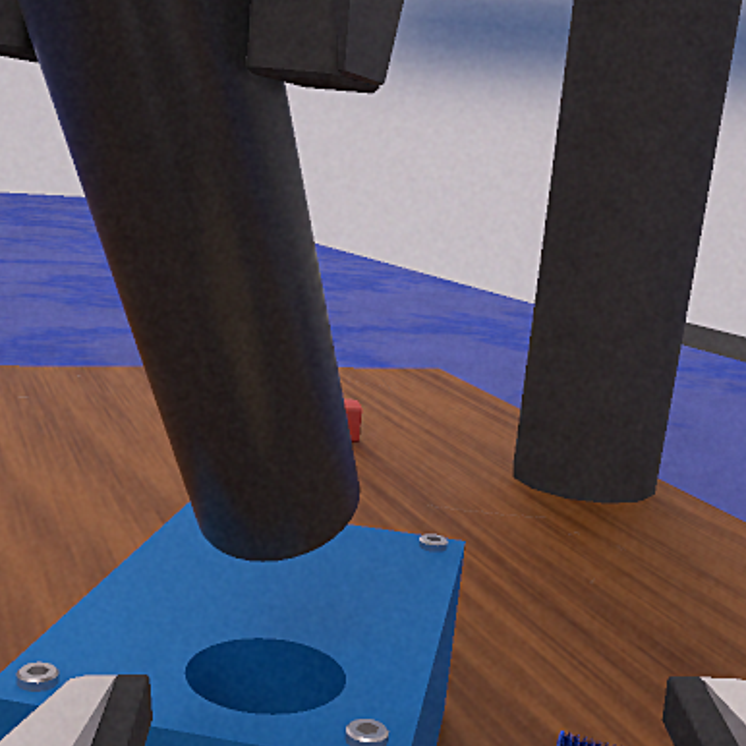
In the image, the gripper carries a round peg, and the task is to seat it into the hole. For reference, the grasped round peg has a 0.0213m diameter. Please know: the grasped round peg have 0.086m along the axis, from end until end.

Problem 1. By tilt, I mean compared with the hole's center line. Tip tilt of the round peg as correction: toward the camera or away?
As correction, the tip should be tilted 27° toward the camera.

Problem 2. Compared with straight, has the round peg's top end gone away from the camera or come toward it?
Toward

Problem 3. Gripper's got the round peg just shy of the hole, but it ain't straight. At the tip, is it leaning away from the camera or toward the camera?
Away

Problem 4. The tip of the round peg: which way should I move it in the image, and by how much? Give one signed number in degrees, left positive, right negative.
13°

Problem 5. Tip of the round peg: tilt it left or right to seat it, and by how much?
Left by 13°

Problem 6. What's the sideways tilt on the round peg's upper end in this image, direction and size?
Left, 13°
